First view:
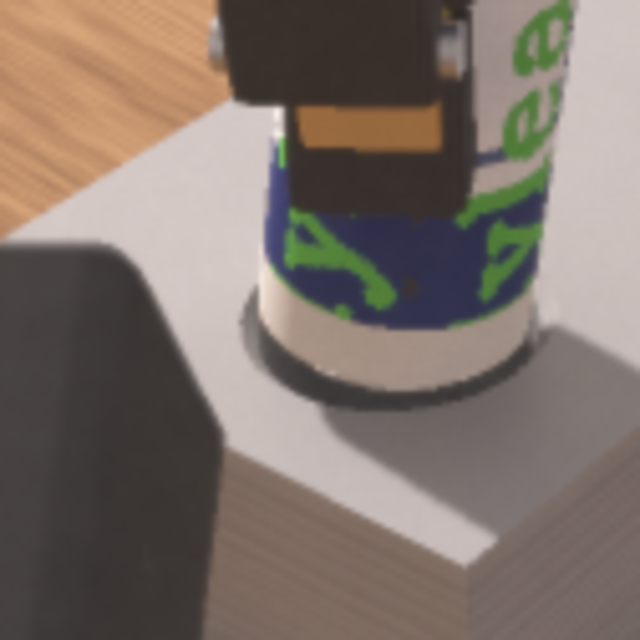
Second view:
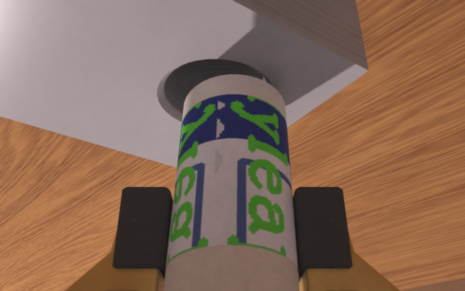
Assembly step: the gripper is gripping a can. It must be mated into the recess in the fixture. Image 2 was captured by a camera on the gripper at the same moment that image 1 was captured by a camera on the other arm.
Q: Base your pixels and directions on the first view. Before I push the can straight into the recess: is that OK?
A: No. Tilt the can's rear end 9° left, pivoting on its leading end. Move the can 0.6 mm right and 4.6 mm away from the camera. Then slide it straight in.

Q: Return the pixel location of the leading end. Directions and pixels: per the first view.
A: [393, 320]

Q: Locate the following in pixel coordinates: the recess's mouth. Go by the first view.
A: [399, 314]

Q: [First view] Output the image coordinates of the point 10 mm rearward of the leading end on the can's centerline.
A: [404, 233]

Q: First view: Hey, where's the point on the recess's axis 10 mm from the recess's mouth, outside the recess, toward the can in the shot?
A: [393, 228]

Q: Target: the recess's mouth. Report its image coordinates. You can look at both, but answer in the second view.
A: [216, 97]

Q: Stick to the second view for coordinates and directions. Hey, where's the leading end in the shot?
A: [234, 106]

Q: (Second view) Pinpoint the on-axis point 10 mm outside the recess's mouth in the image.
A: [215, 131]

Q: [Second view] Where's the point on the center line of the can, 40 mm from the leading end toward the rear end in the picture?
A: [232, 255]

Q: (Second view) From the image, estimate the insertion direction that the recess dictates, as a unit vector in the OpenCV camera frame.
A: [0.00, -0.86, 0.50]

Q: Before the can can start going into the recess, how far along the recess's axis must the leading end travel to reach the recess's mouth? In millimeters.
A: 2.7 mm

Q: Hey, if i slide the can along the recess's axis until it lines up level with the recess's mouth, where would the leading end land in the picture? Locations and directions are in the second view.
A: [234, 97]

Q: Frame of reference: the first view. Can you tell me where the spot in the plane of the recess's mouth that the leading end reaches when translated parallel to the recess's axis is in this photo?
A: [394, 344]

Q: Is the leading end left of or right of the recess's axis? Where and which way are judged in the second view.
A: right

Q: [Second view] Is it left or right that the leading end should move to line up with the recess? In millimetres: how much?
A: left, 4.6 mm

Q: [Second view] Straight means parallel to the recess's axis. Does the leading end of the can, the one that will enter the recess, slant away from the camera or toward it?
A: away

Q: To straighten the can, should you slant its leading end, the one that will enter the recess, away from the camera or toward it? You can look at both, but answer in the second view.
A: toward
